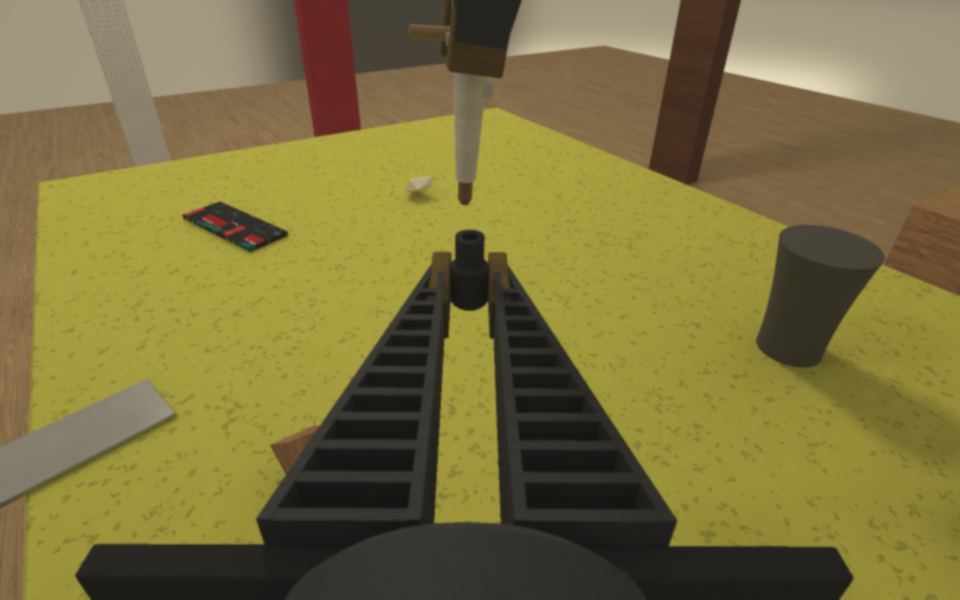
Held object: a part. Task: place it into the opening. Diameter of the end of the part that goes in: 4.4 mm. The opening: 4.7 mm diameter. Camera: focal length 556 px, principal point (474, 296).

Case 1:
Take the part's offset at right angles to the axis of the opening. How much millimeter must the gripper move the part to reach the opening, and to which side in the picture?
1.6 mm to the right
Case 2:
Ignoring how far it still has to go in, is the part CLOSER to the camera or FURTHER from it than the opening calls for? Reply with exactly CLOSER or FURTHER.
FURTHER
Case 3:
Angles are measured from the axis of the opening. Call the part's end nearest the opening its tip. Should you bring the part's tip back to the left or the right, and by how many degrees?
The right, 2°
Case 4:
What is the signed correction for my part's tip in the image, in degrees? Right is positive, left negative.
2°
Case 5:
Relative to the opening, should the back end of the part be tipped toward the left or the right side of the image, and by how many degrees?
Toward the left side, 2 degrees
